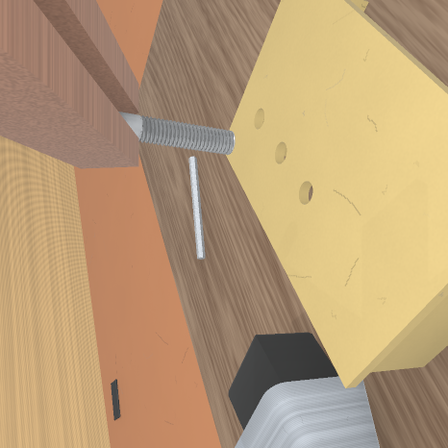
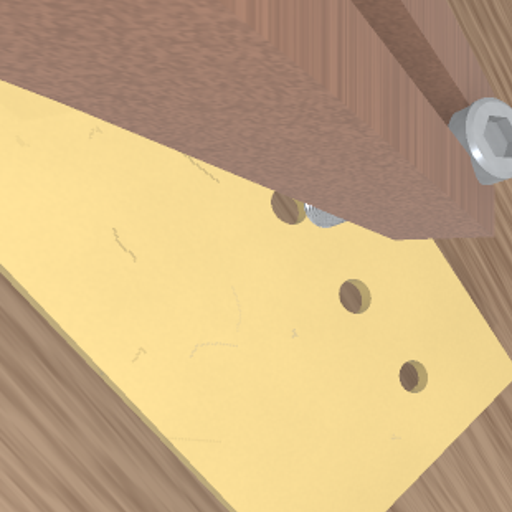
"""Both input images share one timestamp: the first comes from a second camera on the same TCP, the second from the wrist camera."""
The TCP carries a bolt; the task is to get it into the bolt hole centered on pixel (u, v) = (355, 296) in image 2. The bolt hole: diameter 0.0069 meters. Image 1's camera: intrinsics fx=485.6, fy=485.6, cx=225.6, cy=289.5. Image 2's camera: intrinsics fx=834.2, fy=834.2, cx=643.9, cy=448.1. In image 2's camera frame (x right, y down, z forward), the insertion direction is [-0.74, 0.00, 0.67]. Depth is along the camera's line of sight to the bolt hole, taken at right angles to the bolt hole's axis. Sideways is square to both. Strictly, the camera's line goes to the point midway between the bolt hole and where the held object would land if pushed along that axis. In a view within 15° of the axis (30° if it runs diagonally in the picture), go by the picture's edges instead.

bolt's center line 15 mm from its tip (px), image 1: x=173, y=134
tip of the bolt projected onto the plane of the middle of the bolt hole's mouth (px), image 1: x=324, y=157

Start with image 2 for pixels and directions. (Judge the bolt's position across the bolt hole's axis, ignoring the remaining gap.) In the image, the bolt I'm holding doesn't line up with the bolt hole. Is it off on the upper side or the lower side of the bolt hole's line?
upper

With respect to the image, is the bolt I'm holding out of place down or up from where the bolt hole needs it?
up
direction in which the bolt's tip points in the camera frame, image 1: [0.89, 0.00, 0.46]
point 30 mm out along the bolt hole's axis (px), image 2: x=443, y=275
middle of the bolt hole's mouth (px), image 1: x=280, y=153

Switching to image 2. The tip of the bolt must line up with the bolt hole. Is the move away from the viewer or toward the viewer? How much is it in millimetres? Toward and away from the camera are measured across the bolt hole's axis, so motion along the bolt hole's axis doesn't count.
17.0 mm away

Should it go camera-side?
No.
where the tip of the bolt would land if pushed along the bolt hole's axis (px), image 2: x=241, y=241
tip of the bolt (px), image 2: x=321, y=209
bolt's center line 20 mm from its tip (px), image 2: x=391, y=180
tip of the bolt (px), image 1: x=230, y=142
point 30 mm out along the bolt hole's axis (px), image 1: x=194, y=139

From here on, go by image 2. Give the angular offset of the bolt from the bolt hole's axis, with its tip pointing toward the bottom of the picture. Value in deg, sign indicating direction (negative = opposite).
0
